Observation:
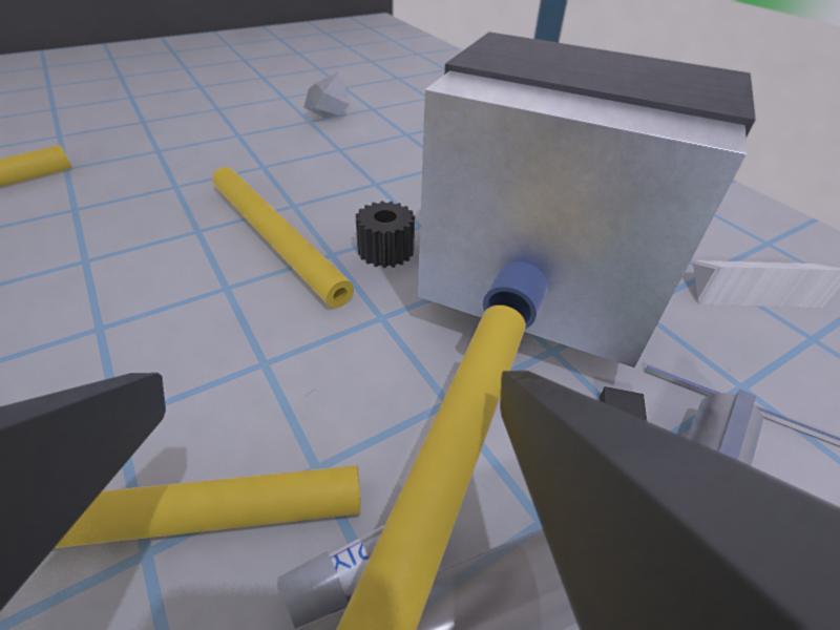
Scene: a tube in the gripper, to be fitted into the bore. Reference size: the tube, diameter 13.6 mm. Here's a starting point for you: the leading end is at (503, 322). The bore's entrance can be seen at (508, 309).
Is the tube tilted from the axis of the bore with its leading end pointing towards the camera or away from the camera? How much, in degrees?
Away, 1 degree
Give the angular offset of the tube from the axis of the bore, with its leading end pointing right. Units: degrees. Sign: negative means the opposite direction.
-2
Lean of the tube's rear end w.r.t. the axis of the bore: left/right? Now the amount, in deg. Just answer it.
Right, 2 degrees
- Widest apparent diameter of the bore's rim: 45 px
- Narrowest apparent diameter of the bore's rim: 33 px
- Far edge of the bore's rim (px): (502, 323)
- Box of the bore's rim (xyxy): [487, 291, 531, 326]
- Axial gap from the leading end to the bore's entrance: 6.6 mm
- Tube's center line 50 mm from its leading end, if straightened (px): (441, 451)
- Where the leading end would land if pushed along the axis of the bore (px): (510, 309)
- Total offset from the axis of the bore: 0.3 mm
